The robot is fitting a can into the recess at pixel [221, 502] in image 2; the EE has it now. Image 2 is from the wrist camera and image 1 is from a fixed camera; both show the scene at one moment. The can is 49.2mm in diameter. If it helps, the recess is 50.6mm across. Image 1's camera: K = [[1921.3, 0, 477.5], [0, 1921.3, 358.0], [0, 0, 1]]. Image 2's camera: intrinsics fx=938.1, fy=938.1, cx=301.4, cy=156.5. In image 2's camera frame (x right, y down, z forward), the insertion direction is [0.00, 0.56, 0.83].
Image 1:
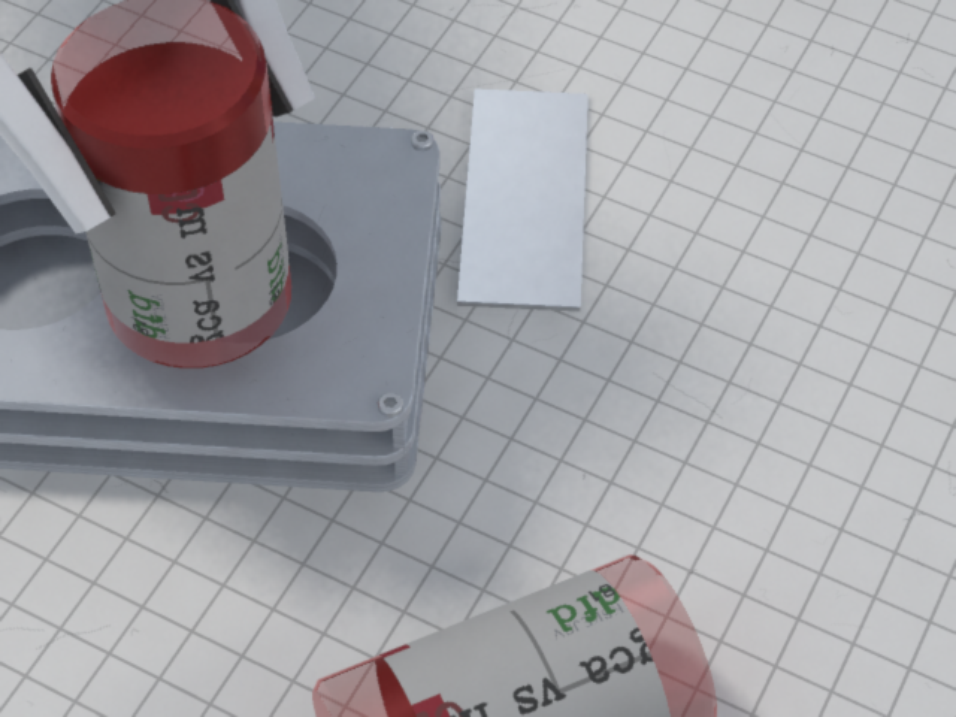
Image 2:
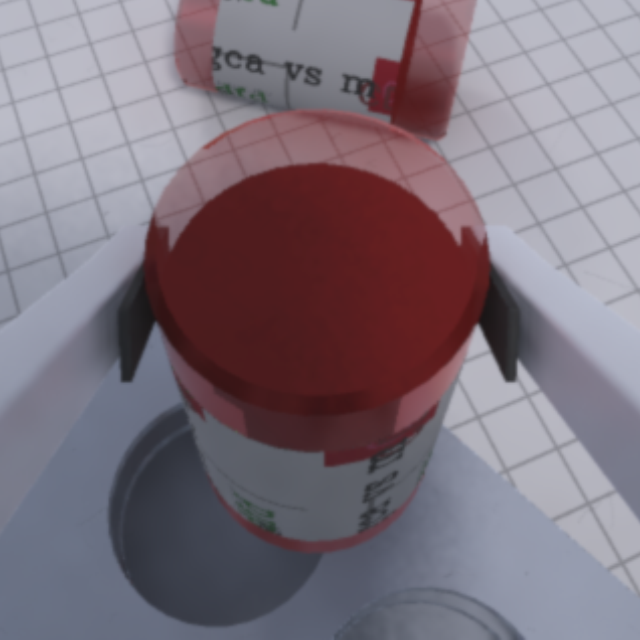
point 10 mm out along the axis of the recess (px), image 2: (217, 490)
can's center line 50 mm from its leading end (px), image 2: (315, 343)

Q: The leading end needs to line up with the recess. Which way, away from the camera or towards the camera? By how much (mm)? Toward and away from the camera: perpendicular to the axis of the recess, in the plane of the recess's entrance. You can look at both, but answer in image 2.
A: towards, 7.7 mm

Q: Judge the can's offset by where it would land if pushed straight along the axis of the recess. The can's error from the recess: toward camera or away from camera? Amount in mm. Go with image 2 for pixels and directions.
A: Away from camera, 7.7 mm.

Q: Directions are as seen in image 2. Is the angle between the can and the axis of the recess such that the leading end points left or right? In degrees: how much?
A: right, 1°
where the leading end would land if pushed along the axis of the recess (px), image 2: (314, 455)
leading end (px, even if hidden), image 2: (315, 434)
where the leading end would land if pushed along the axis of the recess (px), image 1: (205, 331)

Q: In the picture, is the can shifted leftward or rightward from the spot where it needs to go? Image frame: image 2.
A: It's shifted rightward.

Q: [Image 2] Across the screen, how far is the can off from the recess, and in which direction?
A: 22.1 mm to the right
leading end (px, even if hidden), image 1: (199, 298)

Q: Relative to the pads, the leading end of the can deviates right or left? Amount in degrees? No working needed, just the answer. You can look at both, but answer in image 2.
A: right, 1°
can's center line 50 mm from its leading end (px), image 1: (176, 171)
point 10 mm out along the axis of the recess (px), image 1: (242, 247)
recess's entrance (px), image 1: (246, 270)

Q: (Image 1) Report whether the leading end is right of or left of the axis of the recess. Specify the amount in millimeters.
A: left, 13.7 mm

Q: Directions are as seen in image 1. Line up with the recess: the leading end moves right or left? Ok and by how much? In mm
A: right, 13.7 mm
